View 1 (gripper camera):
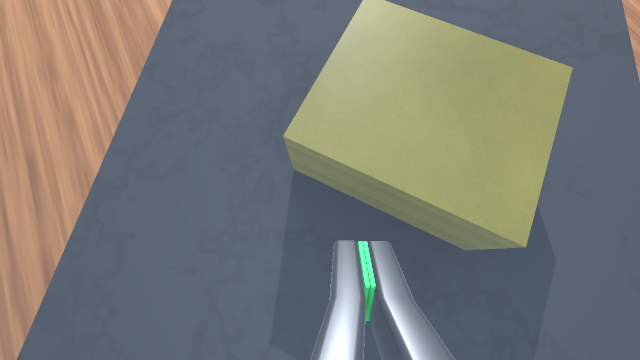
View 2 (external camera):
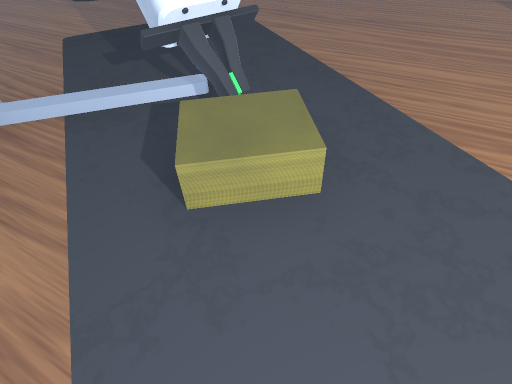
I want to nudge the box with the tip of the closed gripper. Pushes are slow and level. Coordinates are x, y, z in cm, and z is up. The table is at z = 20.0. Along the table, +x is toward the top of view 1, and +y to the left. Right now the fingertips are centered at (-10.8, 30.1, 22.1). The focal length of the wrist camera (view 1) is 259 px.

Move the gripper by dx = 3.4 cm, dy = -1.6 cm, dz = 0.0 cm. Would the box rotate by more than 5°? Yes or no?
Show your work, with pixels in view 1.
The push goes from (360, 258) to (395, 171).
In view 1, it goes mostly up.
The center of mass is at (416, 124). Projected to the push's height, it's at (419, 120).
The push's line passes through the center of mass.
Pushing up, through the center of mass, slides it with almost no turn.
Answer: No

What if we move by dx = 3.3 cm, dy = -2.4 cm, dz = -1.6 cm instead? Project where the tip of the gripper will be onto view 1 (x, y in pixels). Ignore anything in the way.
(404, 184)

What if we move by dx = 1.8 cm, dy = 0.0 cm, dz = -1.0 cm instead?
(355, 212)

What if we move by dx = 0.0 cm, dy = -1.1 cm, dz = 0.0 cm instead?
(390, 258)
